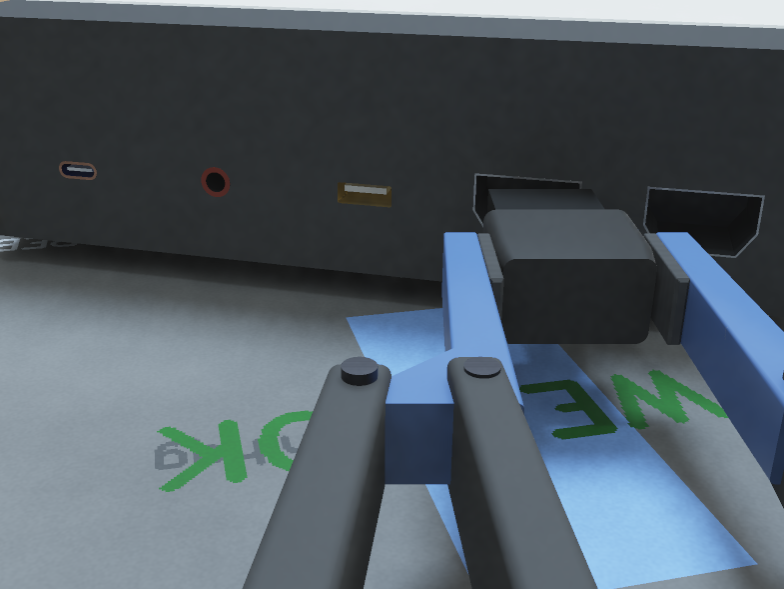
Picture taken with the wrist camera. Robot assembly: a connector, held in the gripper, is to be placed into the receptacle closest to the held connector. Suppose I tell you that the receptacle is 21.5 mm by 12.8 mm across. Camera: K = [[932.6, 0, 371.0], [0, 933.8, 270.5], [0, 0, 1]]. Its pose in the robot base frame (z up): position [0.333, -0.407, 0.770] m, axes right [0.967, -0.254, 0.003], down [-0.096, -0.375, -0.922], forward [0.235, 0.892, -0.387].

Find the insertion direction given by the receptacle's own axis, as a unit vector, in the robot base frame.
[0.49, 0.87, 0.00]

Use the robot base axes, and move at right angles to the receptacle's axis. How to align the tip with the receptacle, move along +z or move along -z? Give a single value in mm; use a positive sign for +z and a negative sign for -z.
0.0

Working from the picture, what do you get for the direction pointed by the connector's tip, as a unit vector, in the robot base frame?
[0.25, 0.97, 0.02]

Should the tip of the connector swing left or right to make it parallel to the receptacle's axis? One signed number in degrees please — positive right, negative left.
15

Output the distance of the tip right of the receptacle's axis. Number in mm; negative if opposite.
2.9
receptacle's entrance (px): [525, 208]
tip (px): [537, 217]
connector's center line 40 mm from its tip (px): [576, 301]
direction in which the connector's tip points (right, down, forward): [0.00, -0.41, 0.91]
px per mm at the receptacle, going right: 4.8
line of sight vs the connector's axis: 23°
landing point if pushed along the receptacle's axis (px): [539, 209]
